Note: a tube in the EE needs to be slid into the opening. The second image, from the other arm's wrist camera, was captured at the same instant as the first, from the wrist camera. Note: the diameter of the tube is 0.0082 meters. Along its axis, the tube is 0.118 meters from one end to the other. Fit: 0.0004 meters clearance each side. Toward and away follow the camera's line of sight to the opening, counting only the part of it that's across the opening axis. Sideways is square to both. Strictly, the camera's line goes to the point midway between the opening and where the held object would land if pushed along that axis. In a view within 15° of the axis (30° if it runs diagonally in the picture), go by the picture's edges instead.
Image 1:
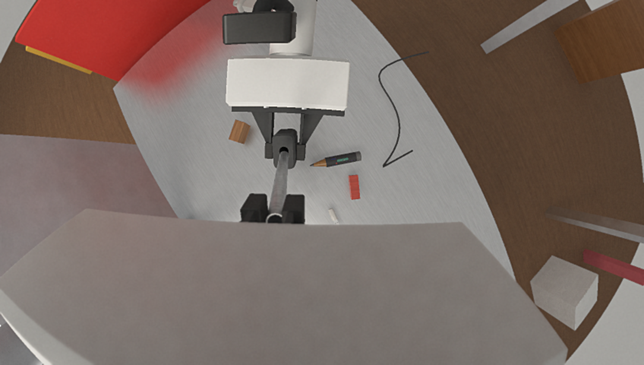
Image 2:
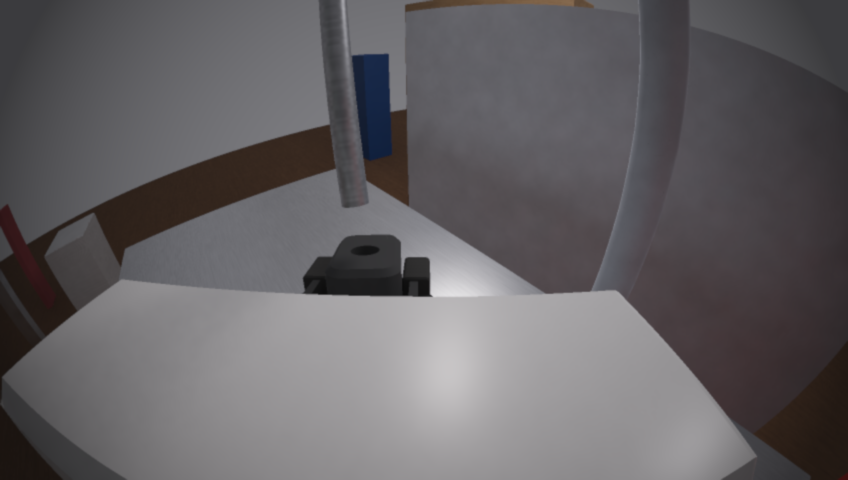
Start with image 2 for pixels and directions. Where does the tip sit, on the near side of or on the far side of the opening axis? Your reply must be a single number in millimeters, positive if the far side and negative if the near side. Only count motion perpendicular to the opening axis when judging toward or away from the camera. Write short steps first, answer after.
Image 2: tip at (355, 204), opening at (365, 250)
Image 1: tip at (284, 155), opening at (283, 151)
Let g be the gap along the axis, d the offset away from image 2's camera, and s the offset to the right in image 2
s ≈ -2.1 mm
In image 2 it looks 13.6 mm out along the axis: 0.94 g + 0.33 d = 13.6
In image 1 it looks 3.2 mm out along the axis: 0.27 g + 0.75 d + 0.6 s = 3.2
Solving: g = 14.2 mm, d = 0.8 mm
=> 0.8
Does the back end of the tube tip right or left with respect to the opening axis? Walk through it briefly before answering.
Tip at (355, 204)
50 mm back along its center line: (335, 36)
If it were straight, that would be at (352, 35)
The difference has a component of 17.1 px left
At about 3.5 px/mm, that's 17.1 / 3.5 = 4.9 mm
Its back end leans asin(4.9 / 50) = 6° that way, so its tip points right
=> left
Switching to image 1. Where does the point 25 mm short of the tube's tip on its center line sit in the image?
(283, 163)
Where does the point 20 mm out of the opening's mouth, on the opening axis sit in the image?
(280, 156)
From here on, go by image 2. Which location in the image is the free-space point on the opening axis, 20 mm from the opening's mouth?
(361, 184)
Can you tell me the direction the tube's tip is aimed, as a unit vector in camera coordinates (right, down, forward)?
[0.10, 0.94, 0.32]
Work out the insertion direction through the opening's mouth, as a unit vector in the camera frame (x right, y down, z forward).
[0.00, 0.95, 0.31]
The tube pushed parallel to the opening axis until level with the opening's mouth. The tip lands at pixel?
(358, 249)
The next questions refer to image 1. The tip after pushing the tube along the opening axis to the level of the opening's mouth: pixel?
(286, 151)
